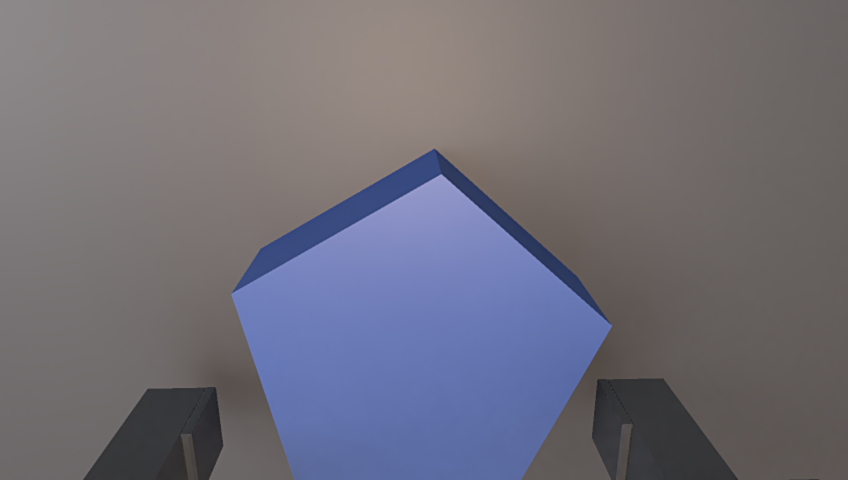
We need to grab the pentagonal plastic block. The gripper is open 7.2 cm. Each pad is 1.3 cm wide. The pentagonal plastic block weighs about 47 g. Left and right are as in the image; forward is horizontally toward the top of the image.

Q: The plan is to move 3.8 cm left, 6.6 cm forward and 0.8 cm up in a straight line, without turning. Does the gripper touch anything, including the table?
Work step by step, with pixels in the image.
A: Path of the gripper's tip: (408, 412) to (146, 61)
Height above the table: 0.8 cm to 1.6 cm
After 1.3 cm, a finger hits the pentagonal plastic block at (588, 360).
Answer: Yes.
